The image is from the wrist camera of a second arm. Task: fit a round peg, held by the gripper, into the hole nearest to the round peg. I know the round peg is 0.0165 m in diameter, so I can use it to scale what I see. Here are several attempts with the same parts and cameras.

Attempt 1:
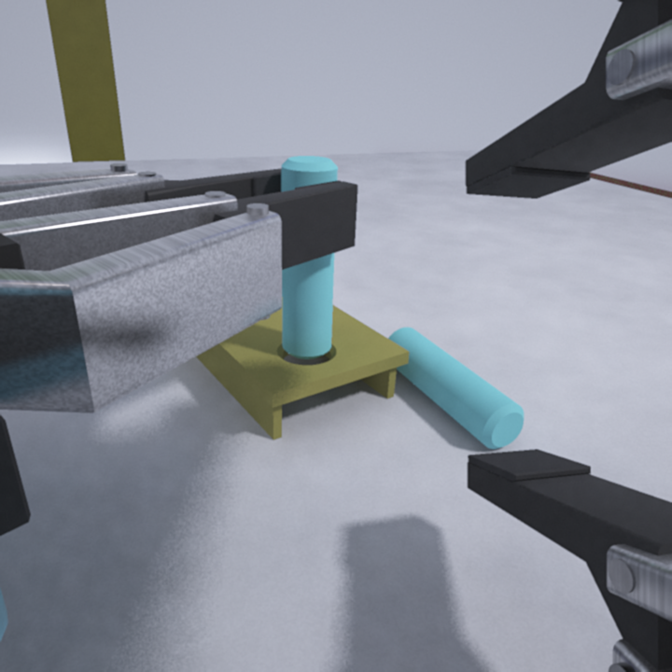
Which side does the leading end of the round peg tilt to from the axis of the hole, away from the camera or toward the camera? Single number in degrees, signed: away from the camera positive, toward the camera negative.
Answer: 0
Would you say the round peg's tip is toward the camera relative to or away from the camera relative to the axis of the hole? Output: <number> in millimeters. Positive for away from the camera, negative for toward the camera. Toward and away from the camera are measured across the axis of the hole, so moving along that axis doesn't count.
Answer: 0
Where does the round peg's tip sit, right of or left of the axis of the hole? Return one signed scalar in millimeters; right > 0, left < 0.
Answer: 0
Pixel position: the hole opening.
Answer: [306, 350]
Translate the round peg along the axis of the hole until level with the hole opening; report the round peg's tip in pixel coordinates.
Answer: [306, 350]
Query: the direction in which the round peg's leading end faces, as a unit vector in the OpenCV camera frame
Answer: [-0.04, 0.90, 0.44]

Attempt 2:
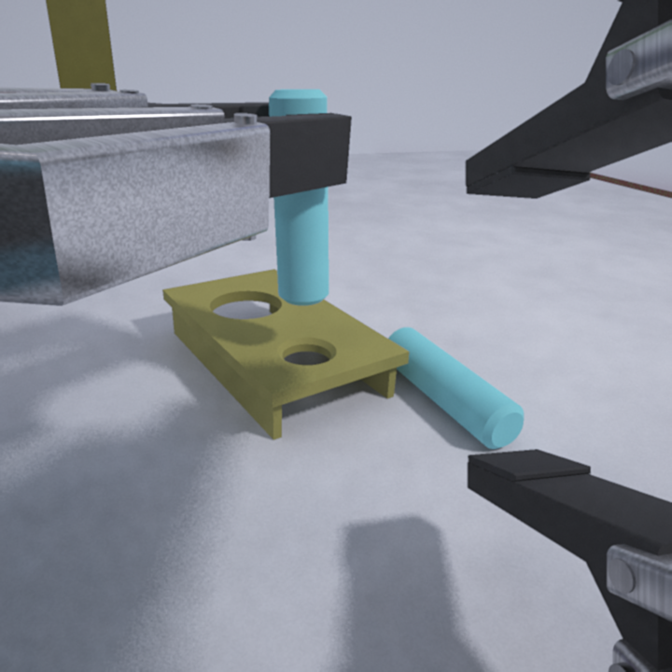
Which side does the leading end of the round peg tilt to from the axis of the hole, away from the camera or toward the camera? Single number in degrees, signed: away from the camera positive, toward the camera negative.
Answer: -2
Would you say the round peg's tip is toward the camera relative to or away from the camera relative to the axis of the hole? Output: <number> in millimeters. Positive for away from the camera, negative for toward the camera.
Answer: +1
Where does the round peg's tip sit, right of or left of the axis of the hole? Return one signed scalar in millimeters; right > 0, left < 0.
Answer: -1
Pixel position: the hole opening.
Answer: [306, 350]
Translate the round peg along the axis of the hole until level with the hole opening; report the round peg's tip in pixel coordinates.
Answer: [303, 348]
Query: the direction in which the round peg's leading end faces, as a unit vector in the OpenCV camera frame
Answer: [0.00, 0.91, 0.42]
